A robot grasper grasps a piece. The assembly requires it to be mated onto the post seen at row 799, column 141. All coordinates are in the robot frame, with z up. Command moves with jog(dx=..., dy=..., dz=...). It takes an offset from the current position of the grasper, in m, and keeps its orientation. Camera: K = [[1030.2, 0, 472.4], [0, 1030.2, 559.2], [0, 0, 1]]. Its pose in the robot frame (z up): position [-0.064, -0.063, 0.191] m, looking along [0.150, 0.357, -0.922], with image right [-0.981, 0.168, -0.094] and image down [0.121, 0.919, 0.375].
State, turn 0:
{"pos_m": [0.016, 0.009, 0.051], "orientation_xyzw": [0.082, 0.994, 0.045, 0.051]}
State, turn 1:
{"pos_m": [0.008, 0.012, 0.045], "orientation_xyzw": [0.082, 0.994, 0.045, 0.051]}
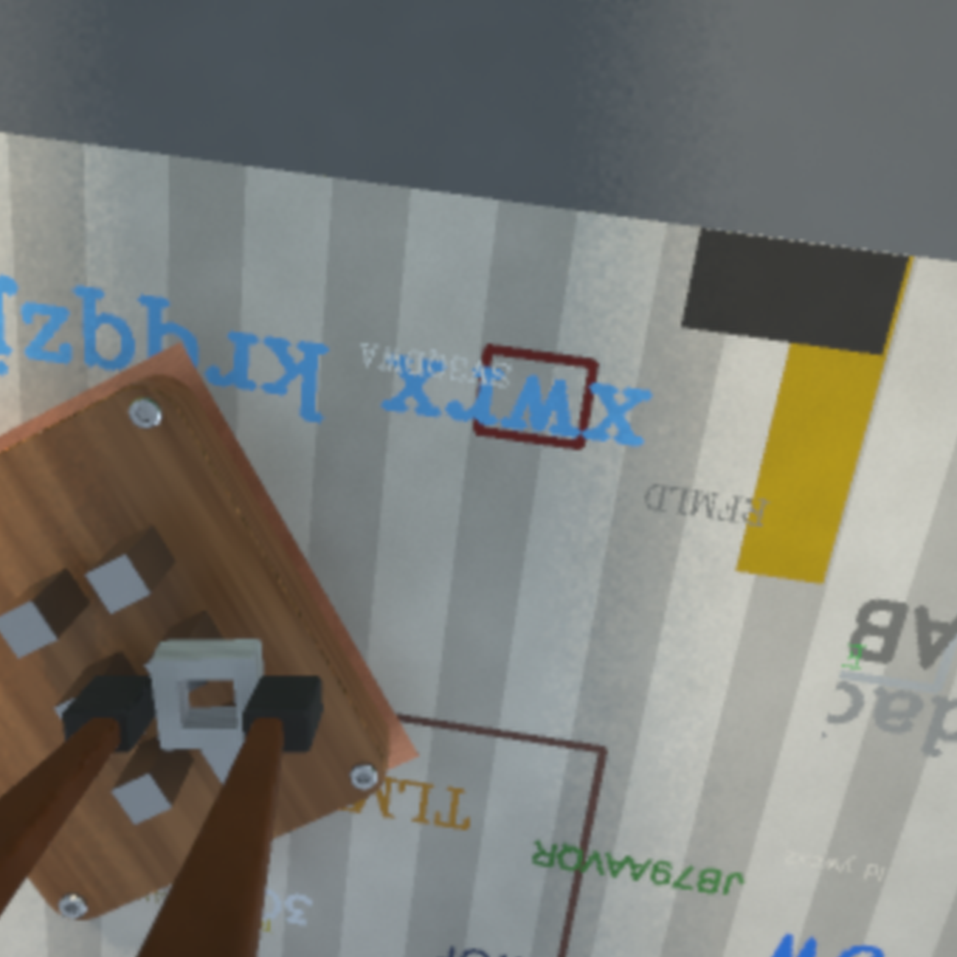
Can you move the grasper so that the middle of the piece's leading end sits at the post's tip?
jog(dx=0.022, dy=0.024, dz=-0.003)
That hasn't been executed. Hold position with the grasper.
jog(dx=0.000, dy=0.000, dz=0.000)
